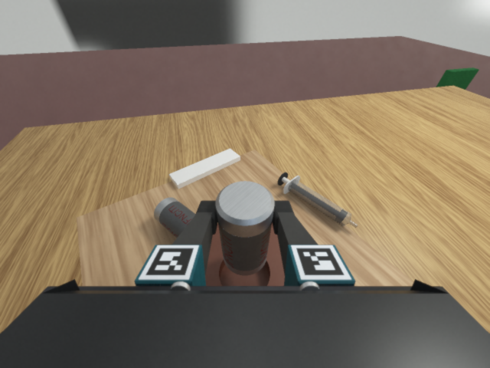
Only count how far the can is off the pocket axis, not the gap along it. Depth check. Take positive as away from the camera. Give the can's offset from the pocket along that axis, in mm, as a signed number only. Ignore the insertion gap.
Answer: +3.5
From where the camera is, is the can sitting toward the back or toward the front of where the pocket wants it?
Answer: back
